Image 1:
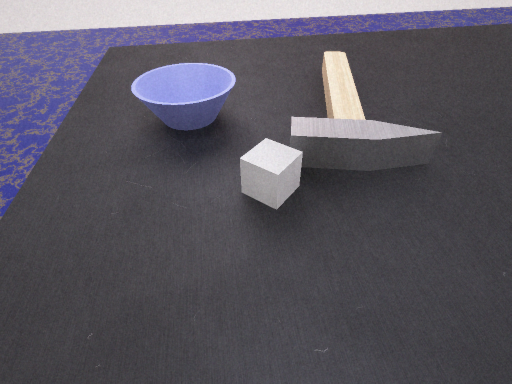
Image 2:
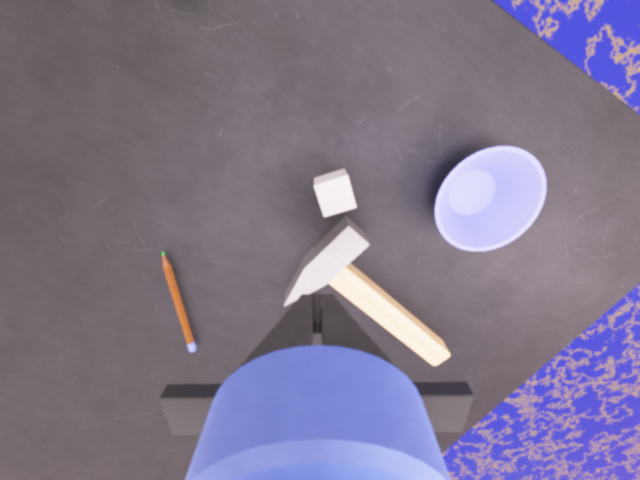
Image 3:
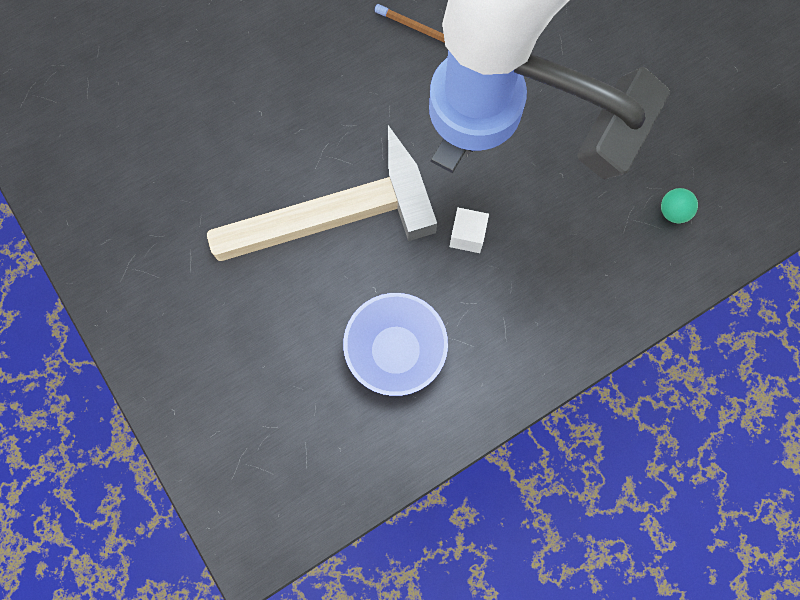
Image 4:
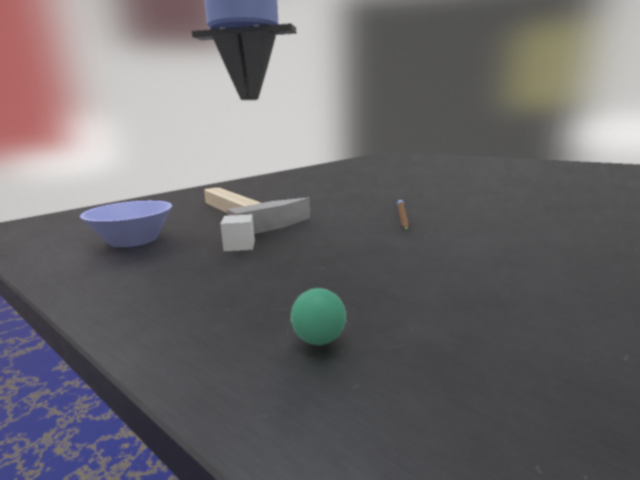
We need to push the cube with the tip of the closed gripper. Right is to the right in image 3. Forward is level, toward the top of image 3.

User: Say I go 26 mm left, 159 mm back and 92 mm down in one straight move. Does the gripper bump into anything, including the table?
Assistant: No.
